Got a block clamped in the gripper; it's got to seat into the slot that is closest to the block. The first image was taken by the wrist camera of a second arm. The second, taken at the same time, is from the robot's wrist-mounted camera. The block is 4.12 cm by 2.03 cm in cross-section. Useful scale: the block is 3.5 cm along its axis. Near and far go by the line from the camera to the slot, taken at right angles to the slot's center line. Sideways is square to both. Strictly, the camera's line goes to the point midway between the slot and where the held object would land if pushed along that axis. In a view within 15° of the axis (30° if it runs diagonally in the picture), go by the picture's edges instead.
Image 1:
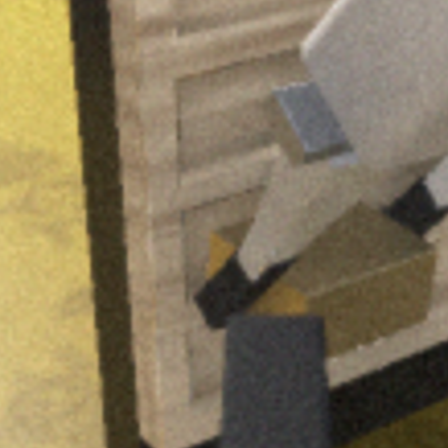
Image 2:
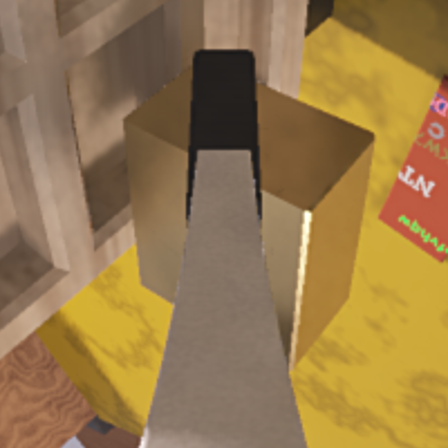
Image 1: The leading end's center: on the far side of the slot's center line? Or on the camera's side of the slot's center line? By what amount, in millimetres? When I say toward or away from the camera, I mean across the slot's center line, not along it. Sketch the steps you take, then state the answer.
Image 1: leading end at [274, 245], slot at [264, 233]
Image 2: leading end at [166, 176], slot at [133, 131]
Let g be the gap along the axis, d the offset away from image 1's camera, and s the offset downward in image 1
s ≈ 1.2 mm
In image 1 it looks 3.8 mm out along the axis: 0.69 g + 0.73 d = 3.8
In image 2 it looks 9.5 mm out along the axis: 0.86 g - 0.12 d + 0.5 s = 9.5
Solving: g = 9.8 mm, d = -4.0 mm
Final answer: Camera's side, 4.0 mm

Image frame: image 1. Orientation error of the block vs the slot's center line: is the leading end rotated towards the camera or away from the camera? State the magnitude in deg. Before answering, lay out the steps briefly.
If it were straight, the block would be seen about 44° from end-on
It's seen about 49° from end-on
Its tail end leans 49 - 44 = 5° away from the camera, so its leading end points towards the camera
Final answer: Towards, 5°

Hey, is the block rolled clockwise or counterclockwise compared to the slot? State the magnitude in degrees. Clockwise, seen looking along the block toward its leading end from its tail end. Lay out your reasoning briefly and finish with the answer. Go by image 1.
Across its leading end, its midline runs from [271, 279] to [277, 211]
Matched to the slot, that would run from [273, 279] to [275, 211]
So it's rolled about 4° clockwise
Final answer: Clockwise, 4°
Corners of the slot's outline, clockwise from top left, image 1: [188, 216], [334, 169], [333, 248], [192, 298]
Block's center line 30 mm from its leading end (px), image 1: [356, 301]
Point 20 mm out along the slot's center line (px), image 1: [312, 264]
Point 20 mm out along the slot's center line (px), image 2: [217, 185]
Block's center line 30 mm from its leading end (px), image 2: [309, 250]
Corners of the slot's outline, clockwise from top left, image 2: [74, 74], [172, 7], [178, 173], [100, 239]
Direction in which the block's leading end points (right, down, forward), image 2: [-0.81, -0.34, 0.48]
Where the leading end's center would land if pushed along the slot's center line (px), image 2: [127, 150]
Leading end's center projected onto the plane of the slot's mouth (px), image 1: [252, 230]
